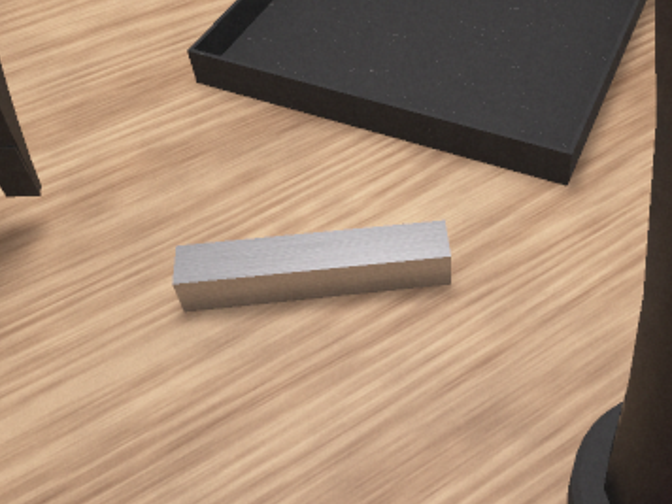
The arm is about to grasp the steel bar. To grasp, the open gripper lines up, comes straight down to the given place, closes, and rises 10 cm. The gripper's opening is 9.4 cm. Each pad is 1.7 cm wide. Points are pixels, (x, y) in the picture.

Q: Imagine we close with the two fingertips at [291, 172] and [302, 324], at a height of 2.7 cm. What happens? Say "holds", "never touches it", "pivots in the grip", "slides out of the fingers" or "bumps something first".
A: never touches it
